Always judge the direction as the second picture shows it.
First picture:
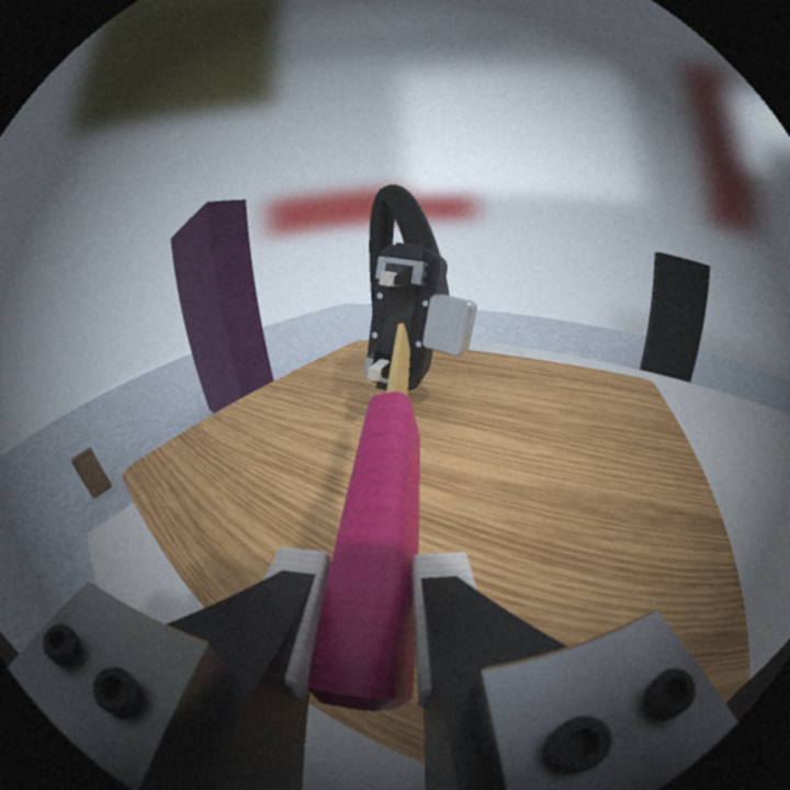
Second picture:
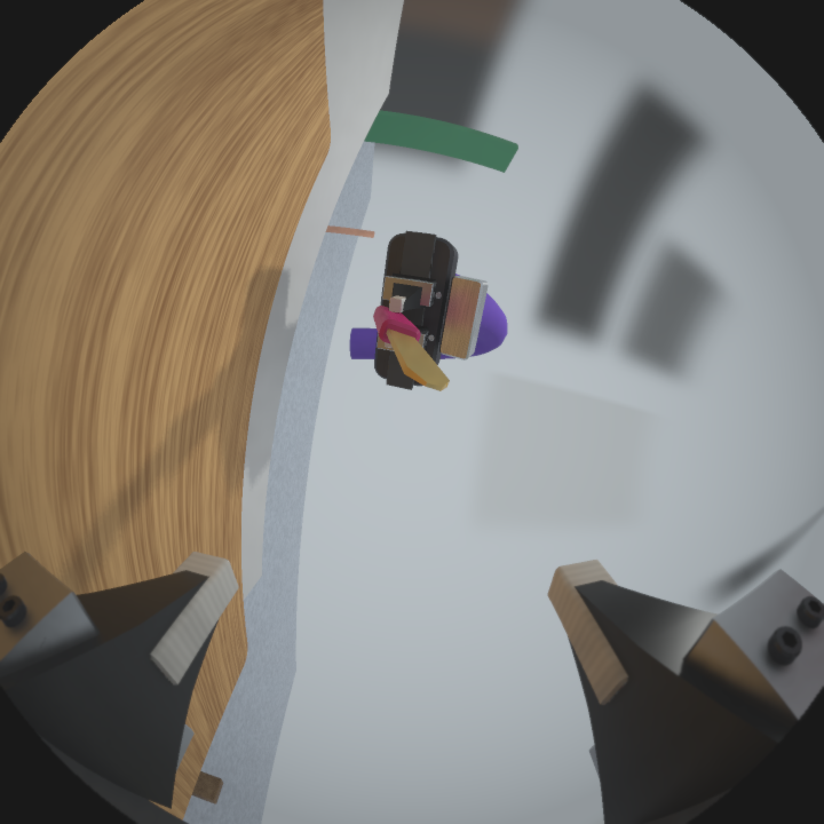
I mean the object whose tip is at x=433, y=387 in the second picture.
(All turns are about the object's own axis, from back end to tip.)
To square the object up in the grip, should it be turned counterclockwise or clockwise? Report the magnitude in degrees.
14° counterclockwise

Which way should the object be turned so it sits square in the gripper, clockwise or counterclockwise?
Counterclockwise

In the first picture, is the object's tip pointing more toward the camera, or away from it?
Away
